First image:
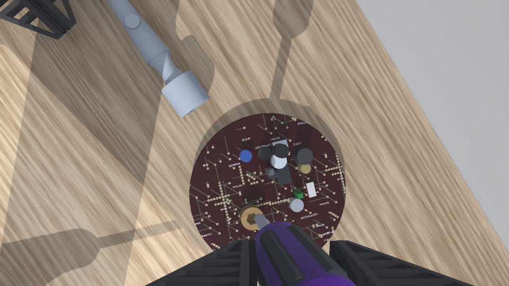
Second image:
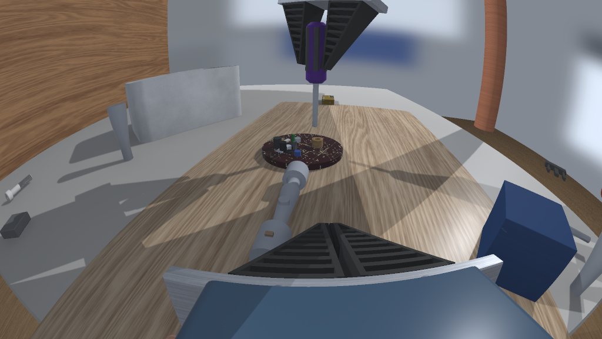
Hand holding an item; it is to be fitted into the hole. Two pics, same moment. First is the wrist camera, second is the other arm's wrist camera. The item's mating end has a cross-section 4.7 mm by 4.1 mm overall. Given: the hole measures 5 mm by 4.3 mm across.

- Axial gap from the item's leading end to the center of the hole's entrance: 12 mm
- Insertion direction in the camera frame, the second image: [-0.01, 0.89, 0.45]
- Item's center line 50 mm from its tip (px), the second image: [316, 67]
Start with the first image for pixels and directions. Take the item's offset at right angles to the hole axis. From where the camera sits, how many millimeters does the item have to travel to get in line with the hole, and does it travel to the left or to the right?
1 mm, to the left
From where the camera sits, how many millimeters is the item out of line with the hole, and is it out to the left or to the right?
1 mm, to the right
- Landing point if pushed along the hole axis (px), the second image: [314, 139]
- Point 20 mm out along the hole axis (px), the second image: [318, 116]
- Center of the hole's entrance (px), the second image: [317, 138]
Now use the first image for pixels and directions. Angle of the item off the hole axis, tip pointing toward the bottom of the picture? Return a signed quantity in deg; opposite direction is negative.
0.0
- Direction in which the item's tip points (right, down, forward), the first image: [-0.13, -0.03, 0.99]
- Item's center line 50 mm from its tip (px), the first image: [287, 260]
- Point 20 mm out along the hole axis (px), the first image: [259, 230]
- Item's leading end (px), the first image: [259, 218]
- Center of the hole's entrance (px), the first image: [252, 218]
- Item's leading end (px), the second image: [314, 126]
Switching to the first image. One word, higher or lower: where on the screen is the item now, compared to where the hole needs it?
higher
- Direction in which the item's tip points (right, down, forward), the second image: [-0.01, 0.89, 0.45]
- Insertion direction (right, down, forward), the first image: [-0.13, -0.03, 0.99]
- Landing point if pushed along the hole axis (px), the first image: [255, 212]
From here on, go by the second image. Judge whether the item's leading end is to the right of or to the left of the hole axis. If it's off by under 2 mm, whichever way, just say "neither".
Left
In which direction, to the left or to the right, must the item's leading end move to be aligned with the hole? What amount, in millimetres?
Right, 3 mm
